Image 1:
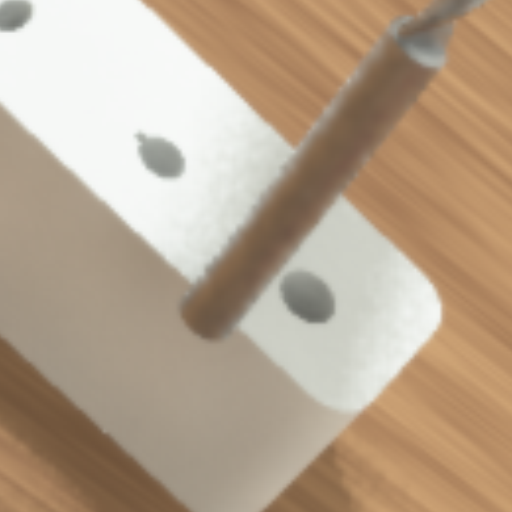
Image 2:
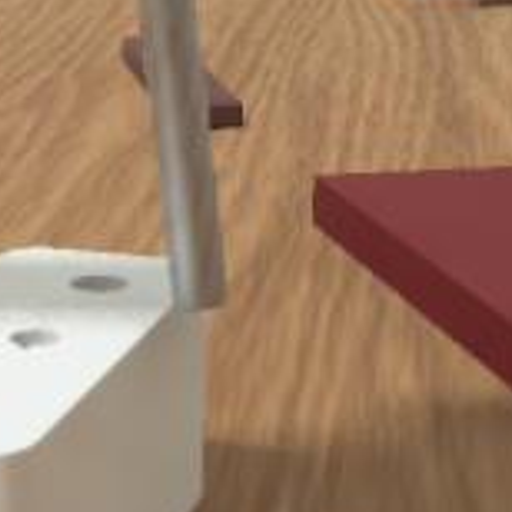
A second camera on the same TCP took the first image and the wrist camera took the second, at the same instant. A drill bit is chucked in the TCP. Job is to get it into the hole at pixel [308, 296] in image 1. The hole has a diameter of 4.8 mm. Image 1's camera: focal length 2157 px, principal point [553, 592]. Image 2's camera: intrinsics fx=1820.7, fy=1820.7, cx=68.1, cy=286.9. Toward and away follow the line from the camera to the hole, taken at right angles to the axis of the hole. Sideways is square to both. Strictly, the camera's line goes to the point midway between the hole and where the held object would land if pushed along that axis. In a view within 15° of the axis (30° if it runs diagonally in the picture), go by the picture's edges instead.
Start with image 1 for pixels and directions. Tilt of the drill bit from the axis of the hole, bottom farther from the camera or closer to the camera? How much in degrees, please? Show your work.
If it were straight, the drill bit would be seen about 43° from end-on
It's seen about 50° from end-on
Its top leans 50 - 43 = 7° farther from the camera, so its bottom points closer to the camera
Final answer: 7° closer
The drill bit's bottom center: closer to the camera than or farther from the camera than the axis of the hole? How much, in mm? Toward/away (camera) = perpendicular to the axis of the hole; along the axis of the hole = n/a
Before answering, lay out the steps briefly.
Image 1: bottom at [203, 320], hole at [308, 296]
Image 2: bottom at [201, 304], hole at [99, 283]
Let g be the gap along the axis, d the offset away from image 1's camera, and s the offset to the right in image 1
s ≈ -4.7 mm
In image 1 it looks -6.5 mm out along the axis: 0.71 g + 0.71 d + 0.01 s = -6.5
In image 2 it looks 7.9 mm across the axis (right is positive): -0.96 d + 0.27 s = 7.9
Solving: g = 0.5 mm, d = -9.6 mm
Final answer: 9.6 mm closer
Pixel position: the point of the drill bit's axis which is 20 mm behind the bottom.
[340, 143]
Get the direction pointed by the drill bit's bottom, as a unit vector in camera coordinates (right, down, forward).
[-0.57, 0.52, 0.63]
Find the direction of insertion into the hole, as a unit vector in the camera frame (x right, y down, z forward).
[-0.56, 0.43, 0.71]
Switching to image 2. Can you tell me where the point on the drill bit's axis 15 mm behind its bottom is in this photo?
[179, 116]
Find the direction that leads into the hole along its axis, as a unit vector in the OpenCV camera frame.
[0.01, 0.96, 0.28]
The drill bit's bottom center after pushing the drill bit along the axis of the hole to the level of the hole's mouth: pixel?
[201, 308]
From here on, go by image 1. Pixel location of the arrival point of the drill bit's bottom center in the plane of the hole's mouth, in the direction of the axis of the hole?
[201, 323]
